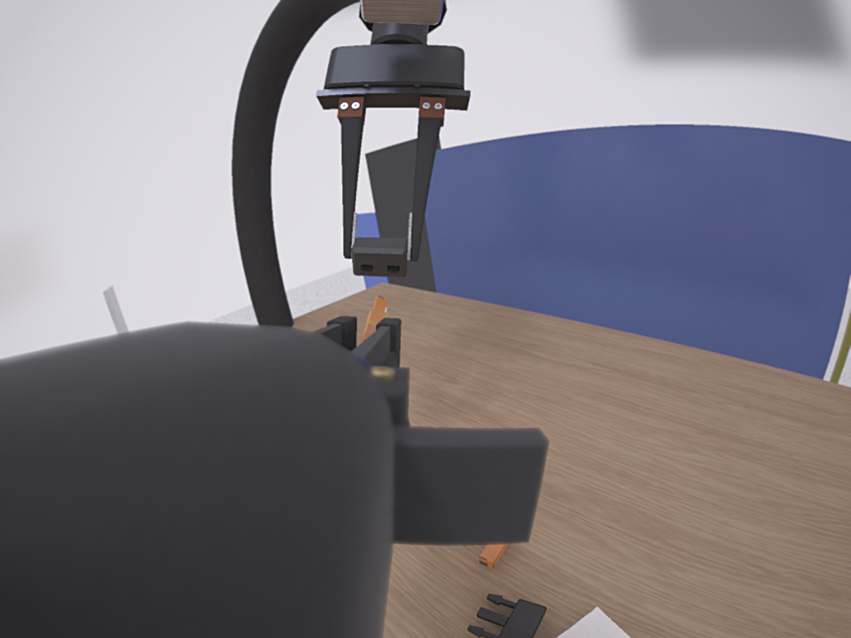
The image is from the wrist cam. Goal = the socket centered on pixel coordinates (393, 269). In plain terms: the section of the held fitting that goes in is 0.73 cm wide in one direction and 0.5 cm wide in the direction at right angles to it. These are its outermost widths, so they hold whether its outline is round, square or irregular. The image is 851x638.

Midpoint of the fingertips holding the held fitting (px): x=369, y=344
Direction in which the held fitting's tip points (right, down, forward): [0.06, -0.64, 0.77]
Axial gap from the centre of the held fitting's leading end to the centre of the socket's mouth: 22.9 mm
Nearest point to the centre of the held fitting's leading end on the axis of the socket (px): x=389, y=291
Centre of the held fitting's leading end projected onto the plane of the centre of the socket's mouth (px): x=386, y=278
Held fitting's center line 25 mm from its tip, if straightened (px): x=375, y=329
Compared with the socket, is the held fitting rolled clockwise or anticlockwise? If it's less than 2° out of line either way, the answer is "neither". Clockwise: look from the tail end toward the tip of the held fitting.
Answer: Clockwise
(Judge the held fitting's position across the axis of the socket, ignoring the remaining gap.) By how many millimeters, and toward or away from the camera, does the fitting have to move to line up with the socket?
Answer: 7.4 mm toward the camera.
